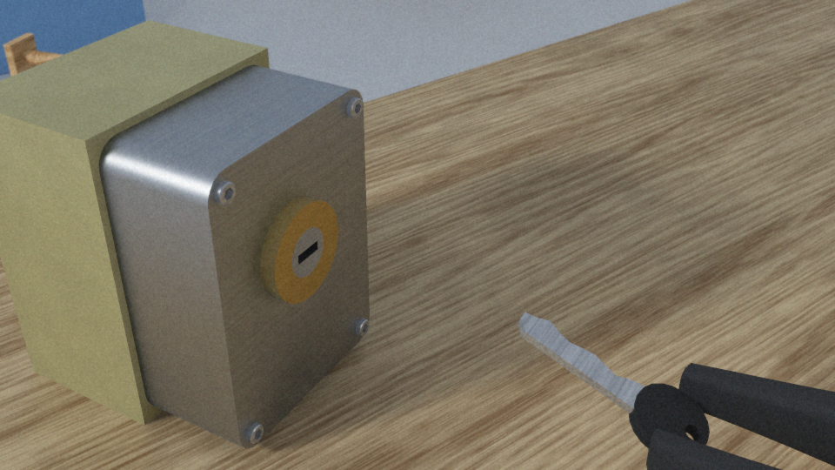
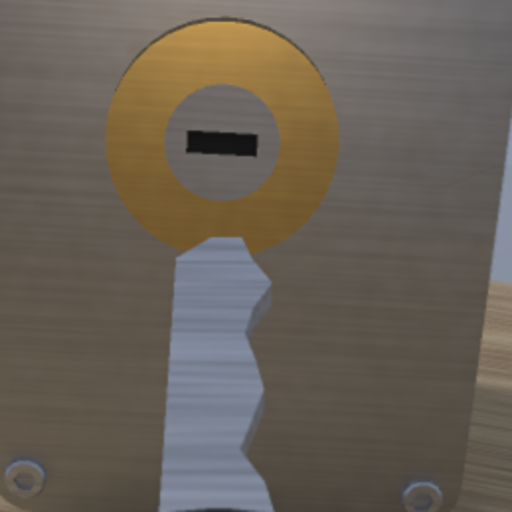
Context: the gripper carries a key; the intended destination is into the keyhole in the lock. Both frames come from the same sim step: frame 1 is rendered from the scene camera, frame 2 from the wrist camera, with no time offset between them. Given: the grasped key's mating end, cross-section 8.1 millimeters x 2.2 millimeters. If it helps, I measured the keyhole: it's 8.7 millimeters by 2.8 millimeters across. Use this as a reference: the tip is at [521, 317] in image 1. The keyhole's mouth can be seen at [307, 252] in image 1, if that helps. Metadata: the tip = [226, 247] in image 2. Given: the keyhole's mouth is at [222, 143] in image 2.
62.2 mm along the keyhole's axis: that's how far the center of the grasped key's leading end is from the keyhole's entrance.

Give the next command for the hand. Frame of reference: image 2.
Tilt the key's rear end 22° toward the top of the picture, pivoting on its tip. Roll it 3° clockwise, as seen from its rear end. Move the key 2 mm toward the bottom of the picture. Then slide it straight in.
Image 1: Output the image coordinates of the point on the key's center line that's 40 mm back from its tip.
[665, 418]
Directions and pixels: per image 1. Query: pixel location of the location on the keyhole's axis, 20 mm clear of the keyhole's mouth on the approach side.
[371, 274]
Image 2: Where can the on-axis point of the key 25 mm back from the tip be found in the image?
[221, 455]
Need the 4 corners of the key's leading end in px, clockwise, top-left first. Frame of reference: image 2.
[212, 236], [241, 237], [241, 258], [212, 258]
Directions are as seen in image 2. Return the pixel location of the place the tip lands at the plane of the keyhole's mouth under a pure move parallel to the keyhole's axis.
[223, 124]
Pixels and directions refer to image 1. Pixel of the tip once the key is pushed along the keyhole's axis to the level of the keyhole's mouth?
[307, 245]
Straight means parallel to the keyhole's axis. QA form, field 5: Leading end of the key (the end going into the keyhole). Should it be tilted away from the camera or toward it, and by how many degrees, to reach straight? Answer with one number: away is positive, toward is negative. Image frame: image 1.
14°
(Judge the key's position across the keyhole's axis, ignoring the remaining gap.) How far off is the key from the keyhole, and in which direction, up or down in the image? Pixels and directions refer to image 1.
2 mm up
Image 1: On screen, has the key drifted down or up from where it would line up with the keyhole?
Up
